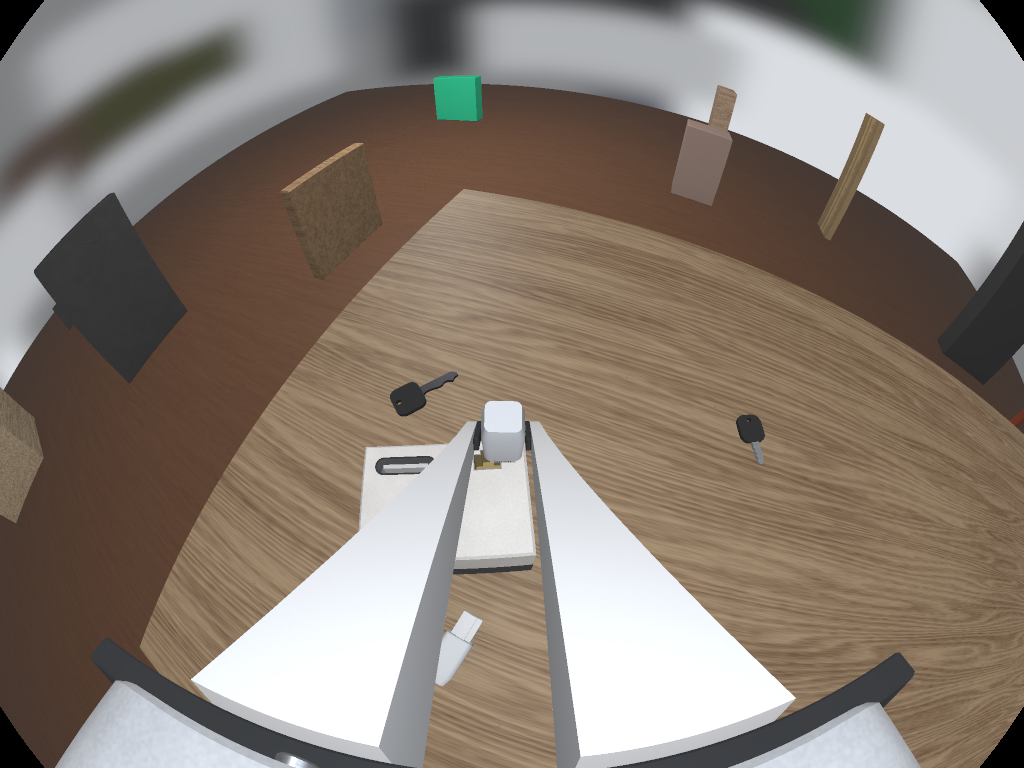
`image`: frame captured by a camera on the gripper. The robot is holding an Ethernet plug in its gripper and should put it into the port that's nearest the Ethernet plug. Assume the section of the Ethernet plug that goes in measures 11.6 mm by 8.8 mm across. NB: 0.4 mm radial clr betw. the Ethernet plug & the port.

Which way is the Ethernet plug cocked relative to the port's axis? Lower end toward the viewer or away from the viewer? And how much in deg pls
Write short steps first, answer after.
Lower end at (502, 455)
30 mm back along its center line: (503, 431)
If it were straight, that would be at (501, 424)
The difference has a component of 6.9 px toward the viewer
At about 2.31 px/mm, that's 6.9 / 2.31 = 3.0 mm
Its rear end leans asin(3.0 / 30) = 6° that way, so its lower end points away from the viewer
Final answer: Away, 6°

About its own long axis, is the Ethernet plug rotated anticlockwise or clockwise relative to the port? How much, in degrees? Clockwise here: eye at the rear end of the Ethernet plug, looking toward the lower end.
Clockwise, 5°

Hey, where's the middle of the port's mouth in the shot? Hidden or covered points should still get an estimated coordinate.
(487, 461)

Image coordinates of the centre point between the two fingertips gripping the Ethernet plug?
(503, 426)

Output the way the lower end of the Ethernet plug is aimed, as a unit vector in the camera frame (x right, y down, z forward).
[-0.03, 0.48, 0.88]

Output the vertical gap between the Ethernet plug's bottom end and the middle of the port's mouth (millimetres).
6.7 mm

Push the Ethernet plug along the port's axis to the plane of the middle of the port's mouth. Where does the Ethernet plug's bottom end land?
(503, 461)
